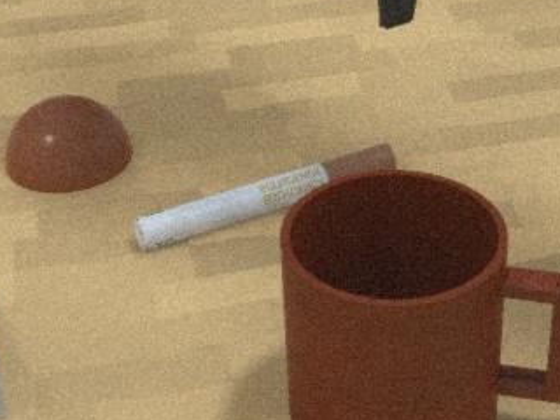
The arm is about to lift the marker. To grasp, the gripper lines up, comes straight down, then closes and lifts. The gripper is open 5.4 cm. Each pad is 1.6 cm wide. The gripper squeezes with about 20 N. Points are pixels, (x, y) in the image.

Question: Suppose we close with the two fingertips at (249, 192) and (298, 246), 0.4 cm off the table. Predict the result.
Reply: It's held firmly, and lifts cleanly.
